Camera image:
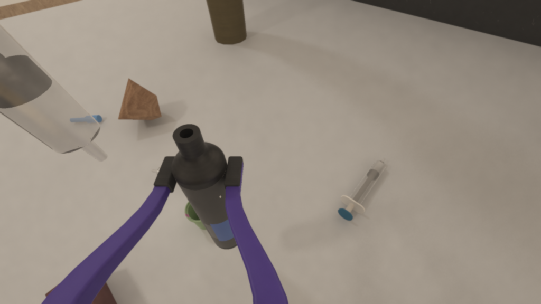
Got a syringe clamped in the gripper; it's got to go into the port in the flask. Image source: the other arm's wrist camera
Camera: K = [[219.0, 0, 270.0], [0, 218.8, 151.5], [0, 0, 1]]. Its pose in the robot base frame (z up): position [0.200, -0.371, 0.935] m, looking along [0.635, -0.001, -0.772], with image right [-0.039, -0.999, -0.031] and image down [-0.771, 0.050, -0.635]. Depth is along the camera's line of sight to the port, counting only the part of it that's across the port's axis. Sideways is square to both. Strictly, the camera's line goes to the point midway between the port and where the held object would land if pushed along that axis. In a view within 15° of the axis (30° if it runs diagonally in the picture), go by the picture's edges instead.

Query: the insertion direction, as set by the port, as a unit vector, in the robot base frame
[0.00, 0.03, -1.00]
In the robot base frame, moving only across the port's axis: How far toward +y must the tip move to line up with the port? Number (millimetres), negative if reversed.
-26
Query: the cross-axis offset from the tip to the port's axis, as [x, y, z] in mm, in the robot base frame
[11.0, -26.1, -0.8]
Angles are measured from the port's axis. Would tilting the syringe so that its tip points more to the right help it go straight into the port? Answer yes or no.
no
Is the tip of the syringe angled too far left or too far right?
Too far right
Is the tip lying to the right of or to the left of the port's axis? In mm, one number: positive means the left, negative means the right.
27
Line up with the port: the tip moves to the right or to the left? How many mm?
Right, 27 mm
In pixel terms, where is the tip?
(102, 157)
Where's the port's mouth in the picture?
(186, 133)
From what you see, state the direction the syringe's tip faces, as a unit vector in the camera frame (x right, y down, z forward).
[0.09, 0.61, 0.79]
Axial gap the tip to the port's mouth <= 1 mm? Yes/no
Yes
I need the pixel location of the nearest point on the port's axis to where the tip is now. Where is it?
(186, 132)
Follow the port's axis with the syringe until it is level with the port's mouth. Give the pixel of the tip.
(103, 158)
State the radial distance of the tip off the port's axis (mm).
28 mm
